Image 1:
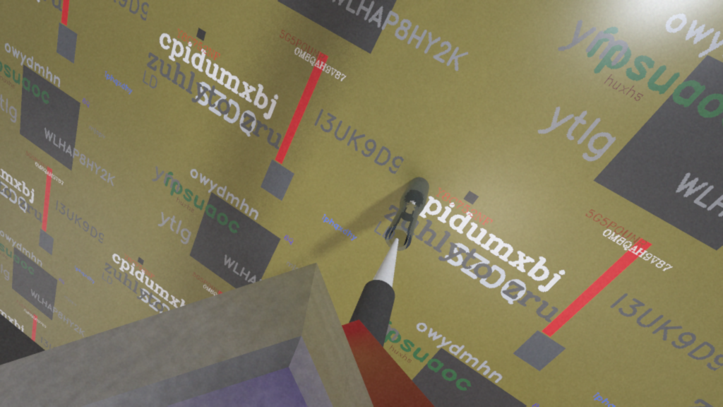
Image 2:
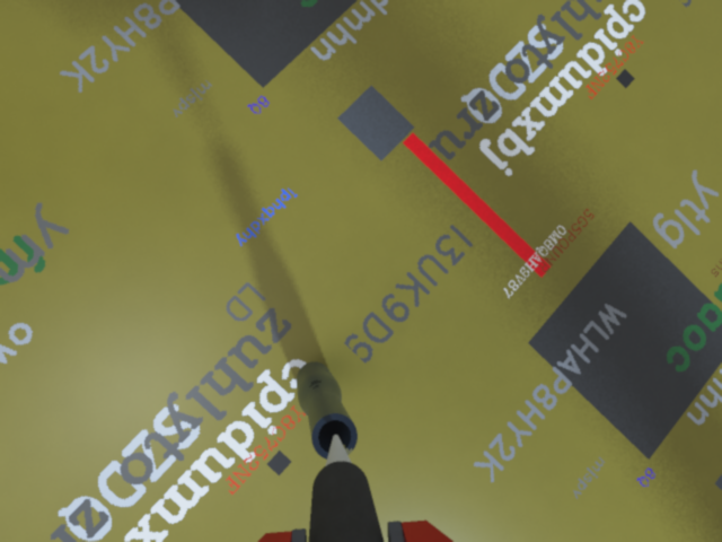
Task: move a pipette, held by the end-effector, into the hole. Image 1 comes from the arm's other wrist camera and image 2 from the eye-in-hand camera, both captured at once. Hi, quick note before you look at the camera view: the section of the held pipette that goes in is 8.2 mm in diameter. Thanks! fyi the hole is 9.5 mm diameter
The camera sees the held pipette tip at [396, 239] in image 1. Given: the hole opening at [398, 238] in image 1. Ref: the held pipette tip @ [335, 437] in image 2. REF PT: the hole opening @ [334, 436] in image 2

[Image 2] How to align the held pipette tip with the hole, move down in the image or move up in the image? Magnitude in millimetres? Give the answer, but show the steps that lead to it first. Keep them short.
Tip at [335, 437], hole at [334, 436]
Gap along the axis ≈ 2.1 mm
Pushed straight in, it lands at [335, 436]
Its miss has a component of 0.9 px up in the image
Scale that way ≈ 3.57 px/mm
Offset = 0.9 / 3.57 = 0.3 mm
Answer: 0.3 mm down

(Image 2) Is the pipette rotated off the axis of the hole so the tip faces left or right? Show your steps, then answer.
Tip at [335, 437]
50 mm back along its center line: [341, 501]
If it were straight, that would be at [359, 502]
The difference has a component of 17.6 px left
At about 5.4 px/mm, that's 17.6 / 5.4 = 3.3 mm
Its tail end leans asin(3.3 / 50) = 4° that way, so its tip points right
Answer: Right
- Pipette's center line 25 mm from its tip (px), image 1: [388, 265]
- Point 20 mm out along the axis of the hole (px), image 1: [391, 255]
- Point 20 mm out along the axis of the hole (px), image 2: [341, 455]
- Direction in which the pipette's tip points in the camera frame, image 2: [-0.07, 0.10, 0.99]
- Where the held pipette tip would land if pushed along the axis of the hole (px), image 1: [397, 238]
